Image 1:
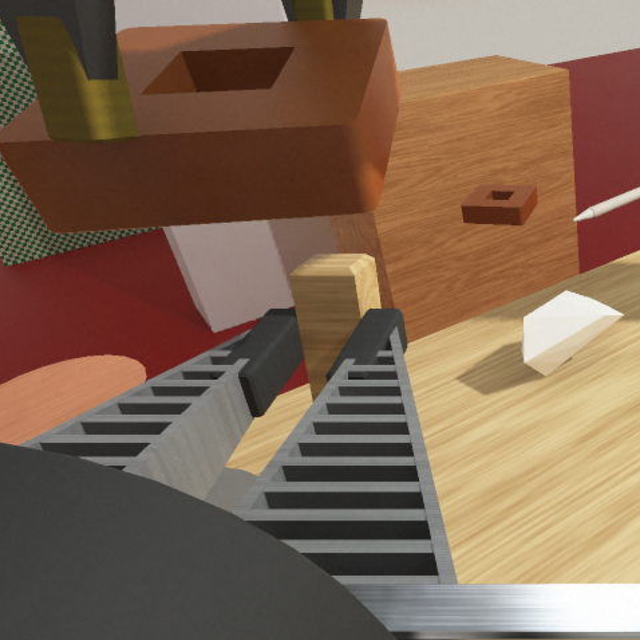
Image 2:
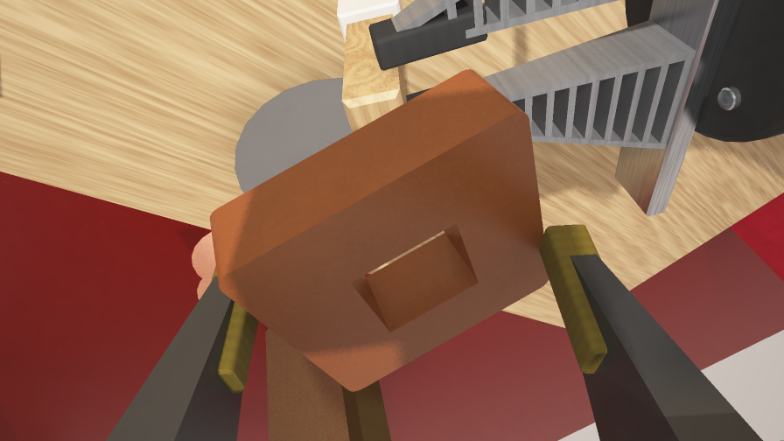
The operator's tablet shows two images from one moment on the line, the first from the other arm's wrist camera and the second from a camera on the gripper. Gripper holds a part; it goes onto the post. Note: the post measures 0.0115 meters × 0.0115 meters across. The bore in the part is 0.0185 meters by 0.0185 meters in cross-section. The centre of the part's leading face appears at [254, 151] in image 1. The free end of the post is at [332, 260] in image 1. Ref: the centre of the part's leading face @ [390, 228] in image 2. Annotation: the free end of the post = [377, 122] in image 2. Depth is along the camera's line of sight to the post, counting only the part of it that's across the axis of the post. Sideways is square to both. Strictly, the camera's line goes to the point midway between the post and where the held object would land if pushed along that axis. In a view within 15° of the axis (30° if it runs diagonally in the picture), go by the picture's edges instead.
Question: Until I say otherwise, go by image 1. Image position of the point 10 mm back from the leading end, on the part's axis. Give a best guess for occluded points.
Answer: [232, 93]
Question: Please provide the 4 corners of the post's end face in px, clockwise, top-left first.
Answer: [297, 267], [317, 253], [365, 253], [349, 267]
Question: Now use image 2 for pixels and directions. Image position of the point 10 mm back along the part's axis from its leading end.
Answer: [411, 266]
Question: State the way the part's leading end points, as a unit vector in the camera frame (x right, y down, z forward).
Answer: [-0.37, -0.64, 0.68]
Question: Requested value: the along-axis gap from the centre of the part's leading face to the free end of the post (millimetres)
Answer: 19.0 mm
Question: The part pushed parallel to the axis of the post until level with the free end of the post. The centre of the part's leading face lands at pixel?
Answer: [386, 163]
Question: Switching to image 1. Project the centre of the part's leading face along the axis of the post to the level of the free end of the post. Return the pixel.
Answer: [275, 259]
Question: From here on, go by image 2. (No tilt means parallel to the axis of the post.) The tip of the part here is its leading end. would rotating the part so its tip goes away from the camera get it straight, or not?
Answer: no
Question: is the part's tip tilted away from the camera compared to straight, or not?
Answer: yes
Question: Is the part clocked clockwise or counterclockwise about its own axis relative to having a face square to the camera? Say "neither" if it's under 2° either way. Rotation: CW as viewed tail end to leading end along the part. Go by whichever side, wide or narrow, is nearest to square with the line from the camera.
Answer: neither
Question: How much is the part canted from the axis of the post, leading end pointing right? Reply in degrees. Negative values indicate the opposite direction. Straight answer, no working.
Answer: -19
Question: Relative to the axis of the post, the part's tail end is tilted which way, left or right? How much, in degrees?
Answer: Right, 19°
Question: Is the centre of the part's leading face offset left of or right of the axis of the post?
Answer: Right
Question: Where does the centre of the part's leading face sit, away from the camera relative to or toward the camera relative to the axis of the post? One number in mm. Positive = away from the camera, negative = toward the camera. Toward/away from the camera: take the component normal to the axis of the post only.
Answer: 10.6
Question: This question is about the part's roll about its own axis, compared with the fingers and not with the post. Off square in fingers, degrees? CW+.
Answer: -18°
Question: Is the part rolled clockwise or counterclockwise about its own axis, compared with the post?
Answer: Counterclockwise
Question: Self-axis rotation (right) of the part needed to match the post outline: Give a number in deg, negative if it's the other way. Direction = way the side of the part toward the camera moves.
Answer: 8
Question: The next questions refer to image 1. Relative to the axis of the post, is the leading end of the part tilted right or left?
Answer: Right
